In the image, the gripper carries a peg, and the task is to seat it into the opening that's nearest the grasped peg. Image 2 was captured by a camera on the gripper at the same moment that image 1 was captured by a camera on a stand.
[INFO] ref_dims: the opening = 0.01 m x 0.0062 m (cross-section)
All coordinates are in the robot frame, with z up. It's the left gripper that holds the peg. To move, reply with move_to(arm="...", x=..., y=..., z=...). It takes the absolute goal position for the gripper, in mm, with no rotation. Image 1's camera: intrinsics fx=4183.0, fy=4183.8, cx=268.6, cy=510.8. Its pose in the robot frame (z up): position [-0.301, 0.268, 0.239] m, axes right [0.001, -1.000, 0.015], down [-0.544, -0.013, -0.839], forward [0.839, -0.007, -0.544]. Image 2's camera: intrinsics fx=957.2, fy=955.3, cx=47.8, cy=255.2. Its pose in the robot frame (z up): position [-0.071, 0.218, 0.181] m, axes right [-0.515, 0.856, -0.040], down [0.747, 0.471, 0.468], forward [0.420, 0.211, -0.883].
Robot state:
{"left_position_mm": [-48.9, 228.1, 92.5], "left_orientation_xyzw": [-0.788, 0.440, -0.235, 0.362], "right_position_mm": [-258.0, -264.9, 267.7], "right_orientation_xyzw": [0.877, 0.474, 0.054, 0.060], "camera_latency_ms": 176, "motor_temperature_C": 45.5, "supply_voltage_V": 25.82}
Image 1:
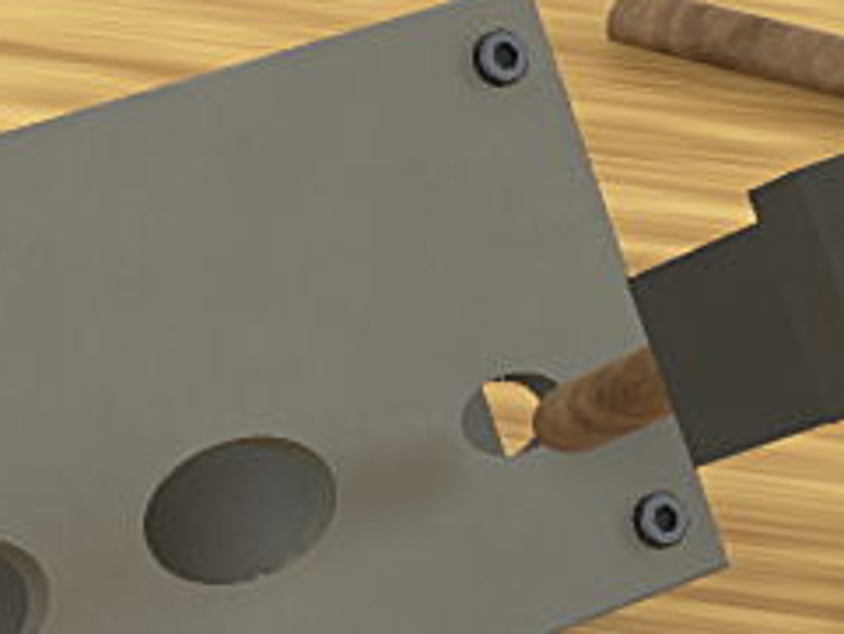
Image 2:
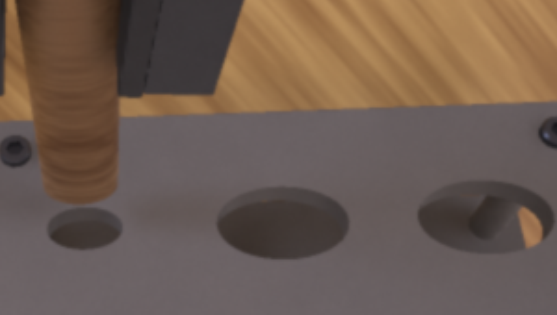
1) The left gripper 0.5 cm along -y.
move_to(arm="left", x=-48.9, y=223.1, z=92.5)
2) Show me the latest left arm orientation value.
[-0.788, 0.440, -0.235, 0.362]
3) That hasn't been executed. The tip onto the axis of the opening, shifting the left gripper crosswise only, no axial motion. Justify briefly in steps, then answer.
Now at [-48.9, 228.1, 92.5]
Move by [0.8, 0.8, 1.4]
x: -48.9 + 0.8 = -48.1
y: 228.1 + 0.8 = 228.9
z: 92.5 + 1.4 = 93.9
So: move_to(arm="left", x=-48.1, y=228.9, z=93.9)
